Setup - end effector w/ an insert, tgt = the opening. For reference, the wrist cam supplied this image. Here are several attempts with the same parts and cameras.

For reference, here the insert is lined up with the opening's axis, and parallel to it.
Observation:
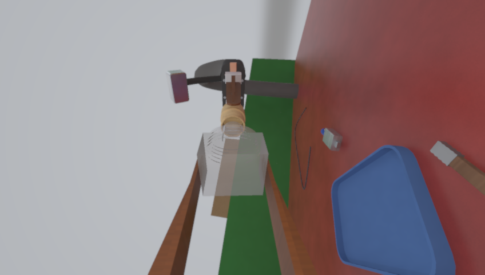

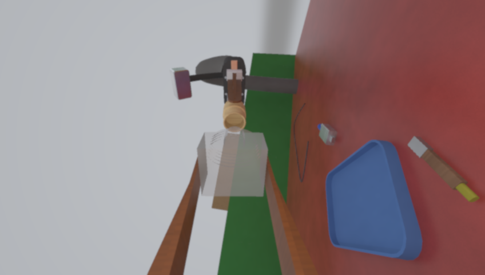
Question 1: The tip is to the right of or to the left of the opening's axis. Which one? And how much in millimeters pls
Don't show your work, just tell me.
0.0 mm
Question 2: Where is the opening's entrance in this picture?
[234, 123]

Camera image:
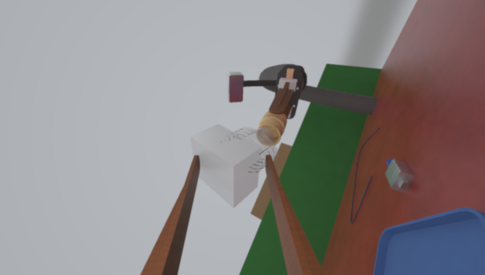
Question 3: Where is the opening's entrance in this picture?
[267, 135]

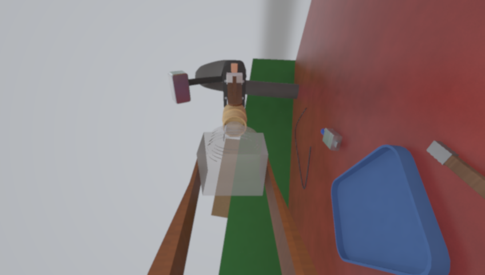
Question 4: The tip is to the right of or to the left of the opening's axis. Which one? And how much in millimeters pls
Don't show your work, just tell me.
Left, 0.4 mm
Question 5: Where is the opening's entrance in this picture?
[234, 127]

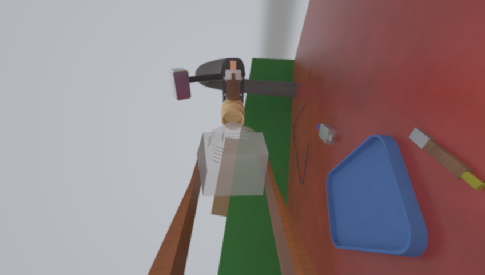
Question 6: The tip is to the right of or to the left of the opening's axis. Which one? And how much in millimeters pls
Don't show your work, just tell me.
0.0 mm
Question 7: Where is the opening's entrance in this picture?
[232, 120]

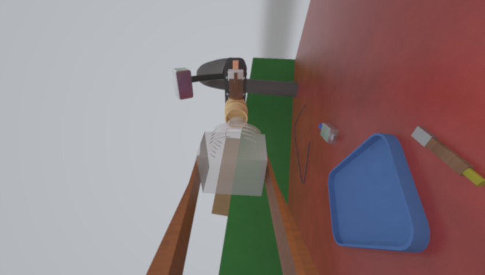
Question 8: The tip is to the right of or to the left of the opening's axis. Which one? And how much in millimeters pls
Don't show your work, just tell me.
Right, 1.1 mm
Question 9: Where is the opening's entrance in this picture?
[236, 119]

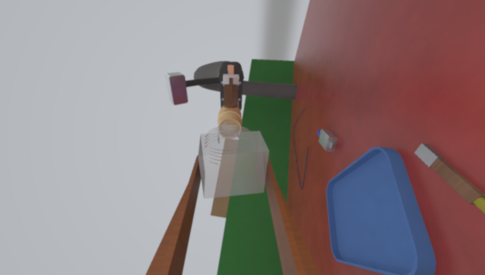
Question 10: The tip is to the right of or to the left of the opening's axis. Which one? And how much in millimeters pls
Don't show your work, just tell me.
Left, 2.5 mm
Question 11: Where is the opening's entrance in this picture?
[229, 129]
